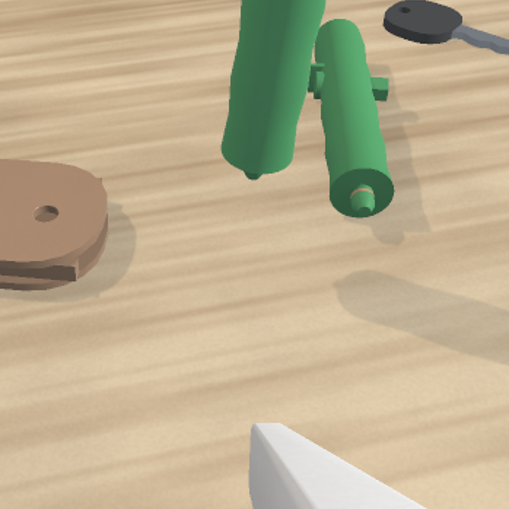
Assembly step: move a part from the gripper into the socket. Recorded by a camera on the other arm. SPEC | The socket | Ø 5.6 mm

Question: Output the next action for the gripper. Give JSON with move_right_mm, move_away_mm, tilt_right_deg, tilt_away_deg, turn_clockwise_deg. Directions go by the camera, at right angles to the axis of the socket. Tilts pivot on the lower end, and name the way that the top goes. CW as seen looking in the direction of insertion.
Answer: {"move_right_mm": -43.4, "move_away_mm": 6.4, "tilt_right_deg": -4, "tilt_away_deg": 3, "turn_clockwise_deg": 0}
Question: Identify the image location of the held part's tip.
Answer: [252, 175]
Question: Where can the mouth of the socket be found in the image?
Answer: [45, 213]
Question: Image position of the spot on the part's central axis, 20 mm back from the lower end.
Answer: [267, 92]
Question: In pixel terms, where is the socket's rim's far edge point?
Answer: [46, 205]
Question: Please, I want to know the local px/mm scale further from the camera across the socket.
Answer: 3.0
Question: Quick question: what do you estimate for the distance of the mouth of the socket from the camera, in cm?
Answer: 18.1 cm
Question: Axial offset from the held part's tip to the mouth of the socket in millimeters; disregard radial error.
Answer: 13.8 mm
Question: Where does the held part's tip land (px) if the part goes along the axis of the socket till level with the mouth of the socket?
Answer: [248, 227]
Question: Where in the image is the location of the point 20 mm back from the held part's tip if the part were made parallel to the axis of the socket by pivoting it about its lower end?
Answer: [259, 89]
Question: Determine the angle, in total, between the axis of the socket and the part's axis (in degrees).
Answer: 5
